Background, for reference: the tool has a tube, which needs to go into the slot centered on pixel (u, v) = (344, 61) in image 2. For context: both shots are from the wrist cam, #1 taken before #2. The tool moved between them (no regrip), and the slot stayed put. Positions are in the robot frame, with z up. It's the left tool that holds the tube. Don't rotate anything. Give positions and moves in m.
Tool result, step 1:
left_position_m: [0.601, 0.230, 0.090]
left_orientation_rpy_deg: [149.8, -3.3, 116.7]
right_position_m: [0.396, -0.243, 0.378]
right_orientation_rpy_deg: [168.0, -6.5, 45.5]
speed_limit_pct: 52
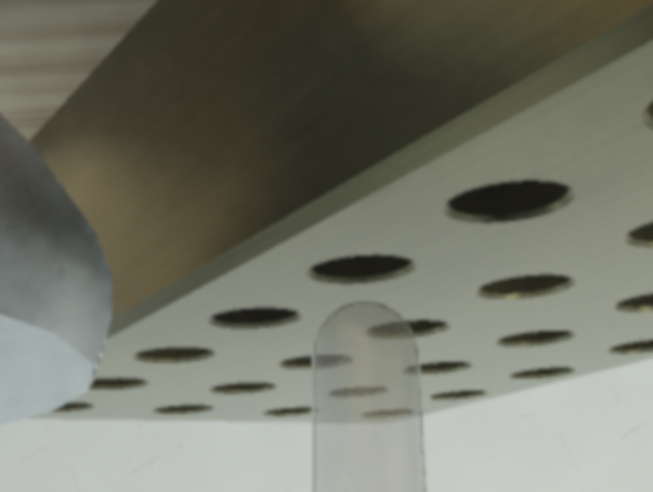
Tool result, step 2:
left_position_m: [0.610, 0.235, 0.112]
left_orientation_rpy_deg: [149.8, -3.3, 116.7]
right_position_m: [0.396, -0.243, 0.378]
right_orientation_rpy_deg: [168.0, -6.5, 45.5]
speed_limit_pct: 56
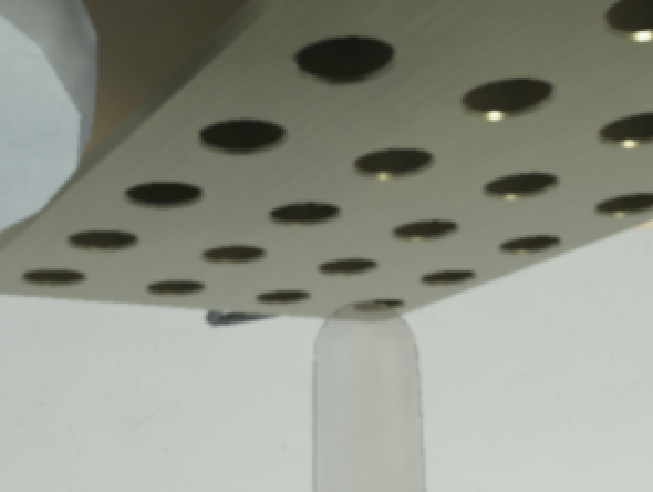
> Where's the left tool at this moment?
[0.610, 0.235, 0.112]
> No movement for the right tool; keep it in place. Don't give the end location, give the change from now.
[0.000, 0.000, 0.000]
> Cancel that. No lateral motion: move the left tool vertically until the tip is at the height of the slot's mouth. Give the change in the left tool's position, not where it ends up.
[0.000, 0.000, -0.028]
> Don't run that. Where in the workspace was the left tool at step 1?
[0.601, 0.230, 0.090]
